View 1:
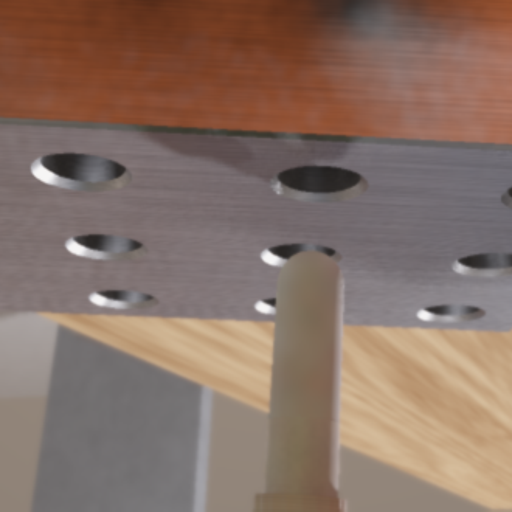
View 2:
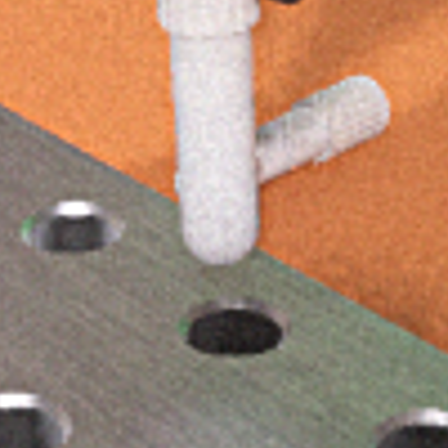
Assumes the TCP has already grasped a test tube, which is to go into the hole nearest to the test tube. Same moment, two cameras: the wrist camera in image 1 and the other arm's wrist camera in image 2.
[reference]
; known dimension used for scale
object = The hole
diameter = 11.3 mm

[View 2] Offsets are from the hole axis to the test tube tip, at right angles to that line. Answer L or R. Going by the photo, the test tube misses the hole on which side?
L
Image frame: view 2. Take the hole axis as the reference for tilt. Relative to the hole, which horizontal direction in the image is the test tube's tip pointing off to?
Right
